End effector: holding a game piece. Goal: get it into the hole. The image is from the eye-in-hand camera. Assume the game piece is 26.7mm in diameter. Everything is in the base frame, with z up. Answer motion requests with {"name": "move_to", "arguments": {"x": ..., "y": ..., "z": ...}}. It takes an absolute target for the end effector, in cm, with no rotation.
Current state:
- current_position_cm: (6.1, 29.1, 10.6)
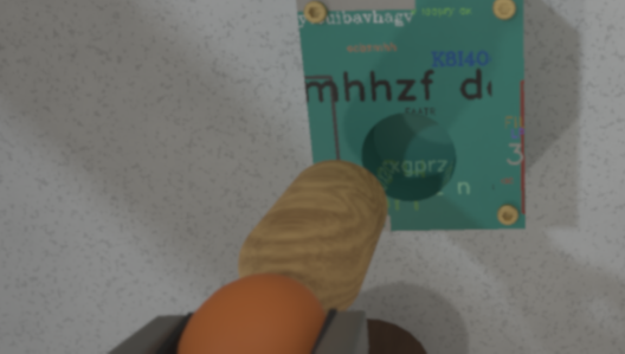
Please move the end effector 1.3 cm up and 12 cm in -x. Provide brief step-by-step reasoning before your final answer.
Now at (6.1, 29.1, 10.6)
Move by (-12.0, 0.0, 1.3)
x: 6.1 - 12.0 = -5.9
y: 29.1 + 0.0 = 29.1
z: 10.6 + 1.3 = 11.9
So: {"name": "move_to", "arguments": {"x": -5.9, "y": 29.1, "z": 11.9}}
